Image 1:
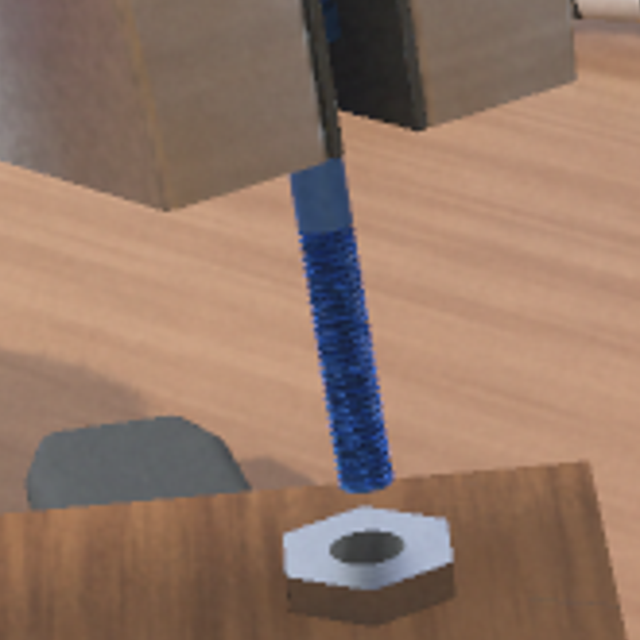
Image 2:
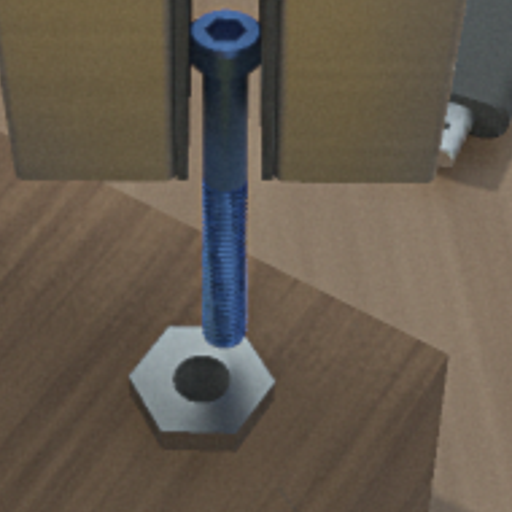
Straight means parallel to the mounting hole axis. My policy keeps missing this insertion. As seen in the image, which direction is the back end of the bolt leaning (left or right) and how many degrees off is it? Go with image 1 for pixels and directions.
Left, 3.6 degrees

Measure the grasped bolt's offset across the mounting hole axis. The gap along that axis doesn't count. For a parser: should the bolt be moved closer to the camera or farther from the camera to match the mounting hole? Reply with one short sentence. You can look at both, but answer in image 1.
It should be moved closer to the camera.

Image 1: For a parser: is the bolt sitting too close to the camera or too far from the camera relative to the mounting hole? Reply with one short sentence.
It is too far from the camera.

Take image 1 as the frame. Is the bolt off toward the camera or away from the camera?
away from the camera

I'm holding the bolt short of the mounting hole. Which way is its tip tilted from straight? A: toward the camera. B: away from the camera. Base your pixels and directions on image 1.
A
